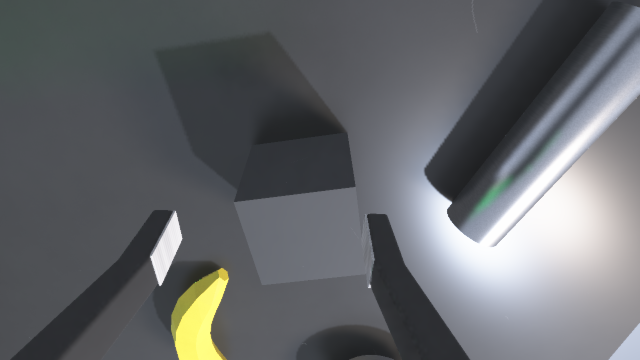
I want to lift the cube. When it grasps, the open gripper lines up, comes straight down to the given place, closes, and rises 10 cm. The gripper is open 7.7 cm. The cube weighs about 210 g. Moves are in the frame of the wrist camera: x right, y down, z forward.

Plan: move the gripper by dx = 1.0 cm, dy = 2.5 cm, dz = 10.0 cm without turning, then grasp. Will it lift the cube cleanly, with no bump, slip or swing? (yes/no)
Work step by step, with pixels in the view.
Open fingertips: (248, 244) and (360, 245)
Their height above the table: 2.2 cm
Way in: clear.
The fingers overlap it by 4.0 cm from their tips.
They only catch its edge, so the first finger pushes it aside.
Answer: no

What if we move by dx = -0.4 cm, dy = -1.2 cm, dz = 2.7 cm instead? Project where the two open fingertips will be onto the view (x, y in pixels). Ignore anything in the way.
(192, 193) and (349, 196)

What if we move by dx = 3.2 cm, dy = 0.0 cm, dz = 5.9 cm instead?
(273, 212) and (405, 214)
